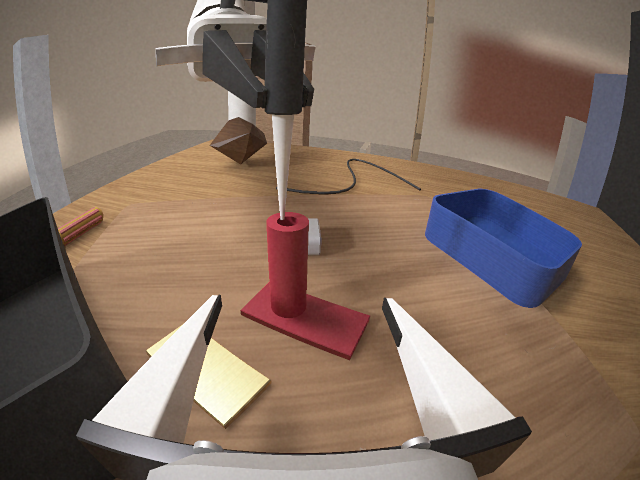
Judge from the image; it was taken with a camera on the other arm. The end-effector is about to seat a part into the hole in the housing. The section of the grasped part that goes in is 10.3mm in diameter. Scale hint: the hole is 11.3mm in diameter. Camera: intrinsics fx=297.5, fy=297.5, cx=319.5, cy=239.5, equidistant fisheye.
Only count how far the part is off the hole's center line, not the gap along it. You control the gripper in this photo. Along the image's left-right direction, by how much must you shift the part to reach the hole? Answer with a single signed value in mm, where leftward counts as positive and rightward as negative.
-2.7 mm
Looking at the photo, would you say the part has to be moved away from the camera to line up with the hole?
No
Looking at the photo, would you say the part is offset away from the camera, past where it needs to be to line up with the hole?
Yes
